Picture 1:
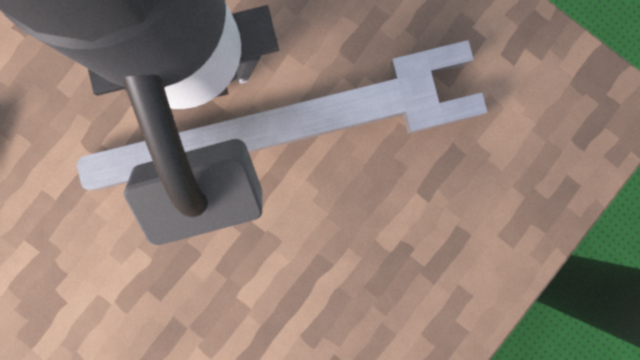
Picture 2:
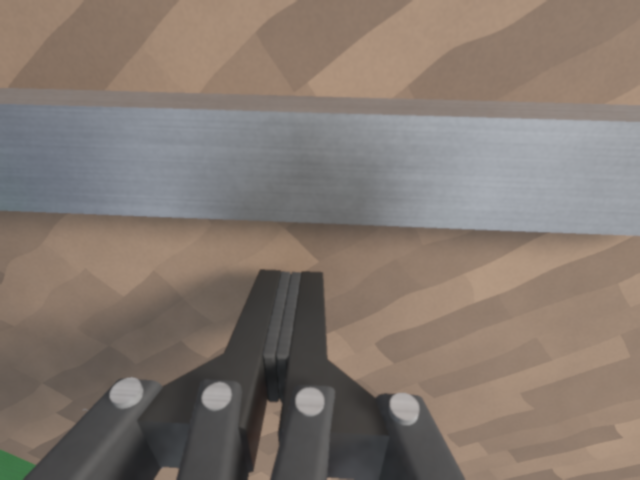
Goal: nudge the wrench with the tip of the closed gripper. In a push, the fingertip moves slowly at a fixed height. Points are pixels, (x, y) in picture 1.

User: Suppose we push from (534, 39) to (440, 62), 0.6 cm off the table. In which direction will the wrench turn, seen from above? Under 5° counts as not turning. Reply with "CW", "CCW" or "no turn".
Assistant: no turn
